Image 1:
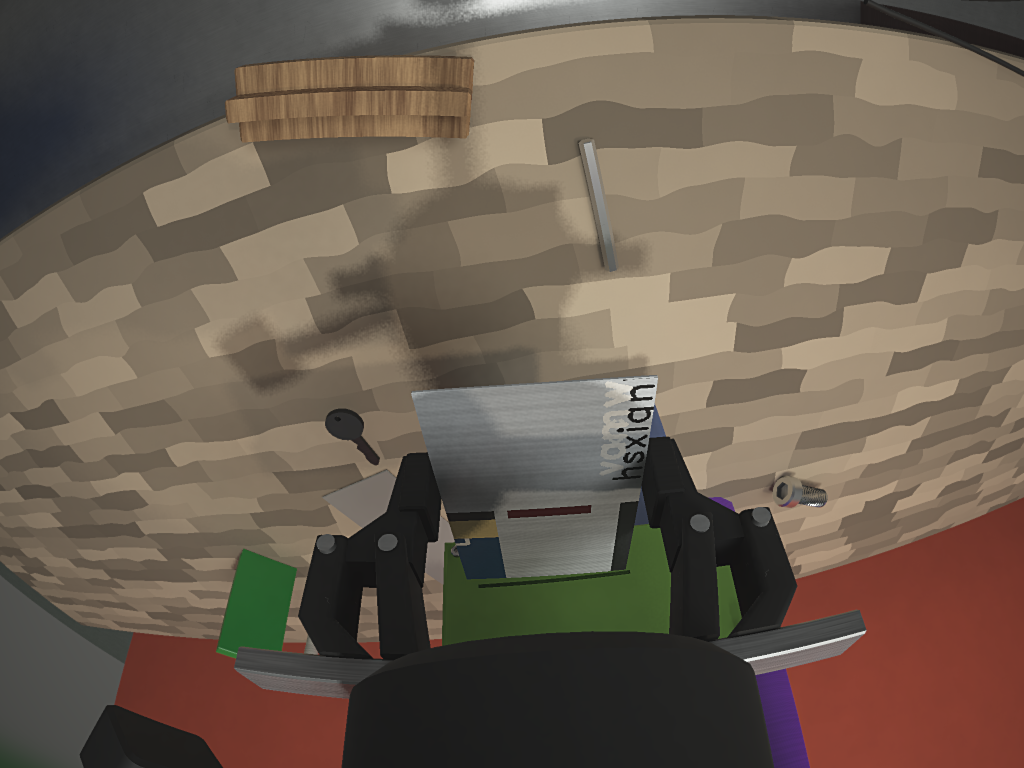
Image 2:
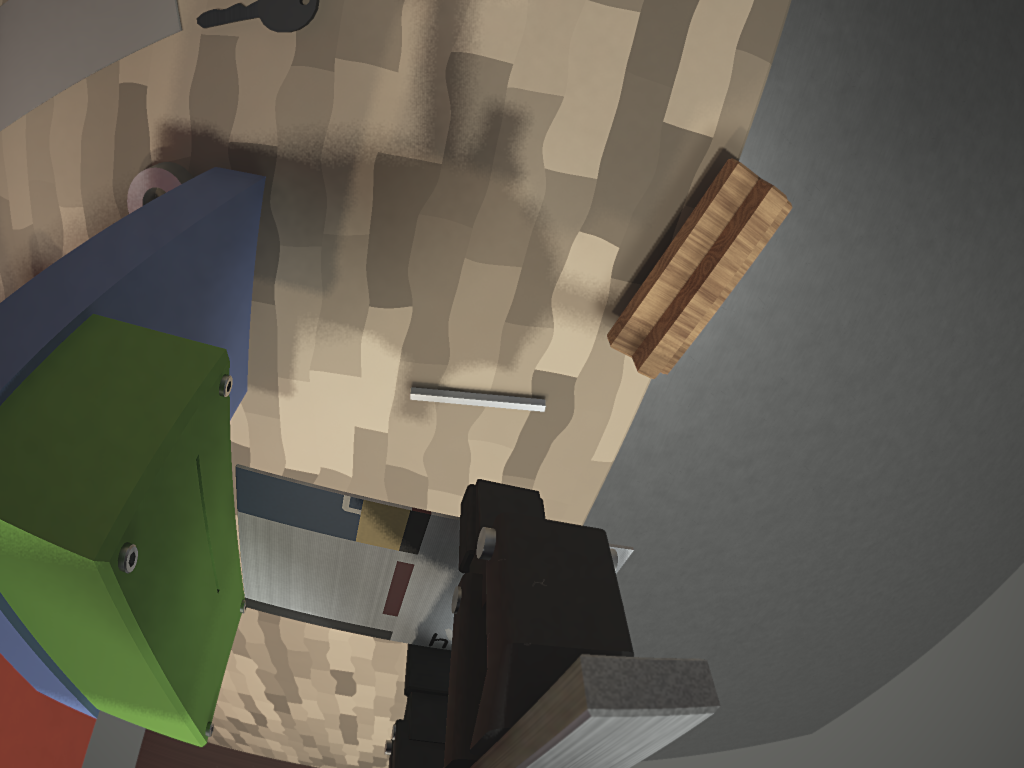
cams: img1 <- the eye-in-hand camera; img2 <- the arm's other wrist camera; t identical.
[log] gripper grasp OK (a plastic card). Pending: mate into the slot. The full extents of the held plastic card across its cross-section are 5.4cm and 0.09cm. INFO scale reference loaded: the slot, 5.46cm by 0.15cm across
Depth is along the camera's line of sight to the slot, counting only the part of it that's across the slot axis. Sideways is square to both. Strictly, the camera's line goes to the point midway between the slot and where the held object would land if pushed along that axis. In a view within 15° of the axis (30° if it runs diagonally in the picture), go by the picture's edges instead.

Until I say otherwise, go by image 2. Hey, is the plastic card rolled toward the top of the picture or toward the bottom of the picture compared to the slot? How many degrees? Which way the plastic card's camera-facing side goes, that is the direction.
2° up
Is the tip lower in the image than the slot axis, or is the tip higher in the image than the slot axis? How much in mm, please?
1 mm lower
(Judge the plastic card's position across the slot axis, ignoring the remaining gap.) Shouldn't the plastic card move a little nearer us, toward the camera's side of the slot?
No
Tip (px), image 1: (546, 574)
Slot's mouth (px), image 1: (554, 580)
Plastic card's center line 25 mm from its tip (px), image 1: (544, 536)
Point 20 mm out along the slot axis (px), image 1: (553, 552)
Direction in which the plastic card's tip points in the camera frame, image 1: [0.08, 0.74, 0.67]
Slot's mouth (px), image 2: (208, 535)
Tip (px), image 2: (240, 547)
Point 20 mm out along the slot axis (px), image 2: (284, 556)
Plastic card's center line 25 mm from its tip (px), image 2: (342, 573)
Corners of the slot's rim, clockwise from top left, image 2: (199, 456), (219, 588), (217, 592), (196, 461)
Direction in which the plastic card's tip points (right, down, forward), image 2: [-0.95, -0.24, -0.22]
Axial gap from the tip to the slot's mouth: 10 mm
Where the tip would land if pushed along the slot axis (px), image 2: (203, 536)
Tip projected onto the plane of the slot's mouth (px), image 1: (546, 587)
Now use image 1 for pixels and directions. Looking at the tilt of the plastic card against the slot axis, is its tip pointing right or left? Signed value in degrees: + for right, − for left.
0
